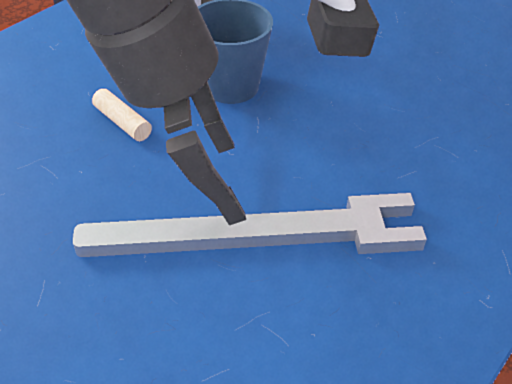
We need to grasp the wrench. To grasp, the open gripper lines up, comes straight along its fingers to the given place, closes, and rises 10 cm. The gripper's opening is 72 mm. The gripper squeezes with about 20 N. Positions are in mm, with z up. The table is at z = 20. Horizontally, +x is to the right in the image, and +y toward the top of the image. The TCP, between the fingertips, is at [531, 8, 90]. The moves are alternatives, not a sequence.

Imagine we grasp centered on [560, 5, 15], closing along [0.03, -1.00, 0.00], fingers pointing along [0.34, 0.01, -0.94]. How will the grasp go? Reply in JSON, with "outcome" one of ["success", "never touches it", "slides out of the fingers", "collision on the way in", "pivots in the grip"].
{"outcome": "collision on the way in"}

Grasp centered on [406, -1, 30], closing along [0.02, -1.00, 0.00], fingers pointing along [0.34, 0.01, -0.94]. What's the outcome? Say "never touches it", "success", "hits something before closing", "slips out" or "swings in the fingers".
swings in the fingers

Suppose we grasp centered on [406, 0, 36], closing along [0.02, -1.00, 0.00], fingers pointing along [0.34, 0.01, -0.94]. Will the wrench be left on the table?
Yes

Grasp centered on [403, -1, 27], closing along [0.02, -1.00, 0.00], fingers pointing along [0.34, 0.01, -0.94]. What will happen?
It swings in the fingers, since they grip too far from its center of mass.

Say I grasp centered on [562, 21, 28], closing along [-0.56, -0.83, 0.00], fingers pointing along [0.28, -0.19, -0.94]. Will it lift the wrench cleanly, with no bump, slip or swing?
No.

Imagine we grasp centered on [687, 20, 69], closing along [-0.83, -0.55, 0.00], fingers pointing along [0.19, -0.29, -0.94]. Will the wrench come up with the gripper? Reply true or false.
false

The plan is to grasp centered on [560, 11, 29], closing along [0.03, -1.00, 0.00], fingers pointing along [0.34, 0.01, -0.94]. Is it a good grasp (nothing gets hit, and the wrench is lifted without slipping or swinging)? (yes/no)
yes

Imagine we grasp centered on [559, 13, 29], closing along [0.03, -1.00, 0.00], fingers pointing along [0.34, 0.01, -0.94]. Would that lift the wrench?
Yes

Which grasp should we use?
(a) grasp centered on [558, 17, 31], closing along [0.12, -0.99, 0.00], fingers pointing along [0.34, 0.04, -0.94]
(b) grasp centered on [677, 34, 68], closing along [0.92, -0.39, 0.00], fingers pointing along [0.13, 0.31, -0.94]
(a)

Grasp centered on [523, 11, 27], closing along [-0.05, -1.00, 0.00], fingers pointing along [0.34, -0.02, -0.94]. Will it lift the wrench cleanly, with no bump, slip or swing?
No.

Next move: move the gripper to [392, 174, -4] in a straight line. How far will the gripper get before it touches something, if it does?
About 127 mm

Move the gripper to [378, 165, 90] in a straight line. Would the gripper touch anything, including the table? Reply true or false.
false
